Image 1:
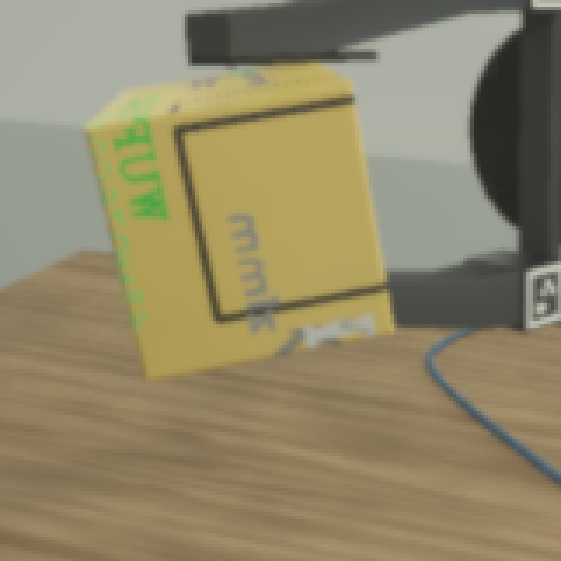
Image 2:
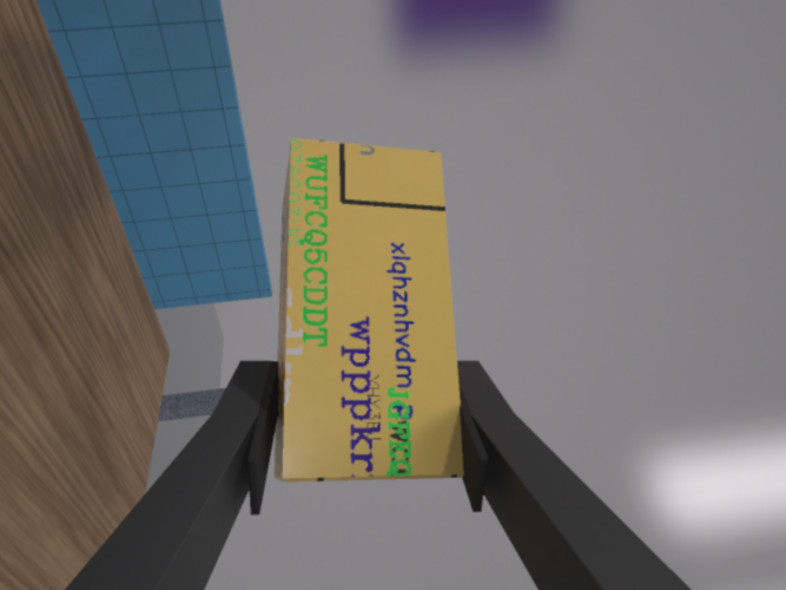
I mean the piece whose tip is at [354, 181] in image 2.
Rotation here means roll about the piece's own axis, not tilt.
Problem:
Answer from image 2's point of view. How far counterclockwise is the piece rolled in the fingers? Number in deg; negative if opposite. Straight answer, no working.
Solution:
-9
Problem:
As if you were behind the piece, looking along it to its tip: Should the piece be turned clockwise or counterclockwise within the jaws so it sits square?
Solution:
Counterclockwise
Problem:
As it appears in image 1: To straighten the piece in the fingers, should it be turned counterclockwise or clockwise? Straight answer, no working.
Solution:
Clockwise
